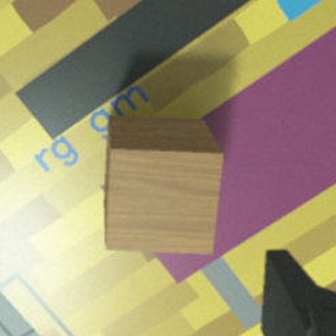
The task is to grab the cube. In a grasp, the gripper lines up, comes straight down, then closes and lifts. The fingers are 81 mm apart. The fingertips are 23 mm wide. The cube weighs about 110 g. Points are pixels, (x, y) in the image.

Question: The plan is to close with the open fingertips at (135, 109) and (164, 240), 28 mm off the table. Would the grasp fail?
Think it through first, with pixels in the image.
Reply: Way in: clear.
The fingers overlap it by 29 mm from their tips.
Width at the pads: 63 mm
Once gripped, the pads press on it about 15° from head-on.
Weight: about 110 g
Center of mass: (157, 180), 3 mm horizontally from the middle of where it's gripped
The pads can hold that.
Answer: No.
